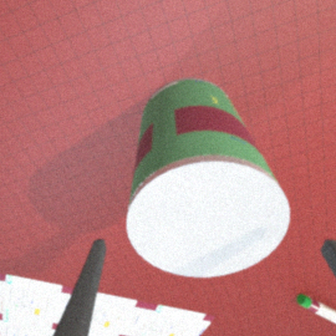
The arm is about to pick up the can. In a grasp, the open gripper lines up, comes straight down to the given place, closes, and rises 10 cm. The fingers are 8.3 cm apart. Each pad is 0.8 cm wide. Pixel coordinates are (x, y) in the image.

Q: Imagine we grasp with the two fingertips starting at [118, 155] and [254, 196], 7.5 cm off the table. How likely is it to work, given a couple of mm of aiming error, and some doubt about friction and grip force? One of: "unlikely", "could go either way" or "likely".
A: could go either way
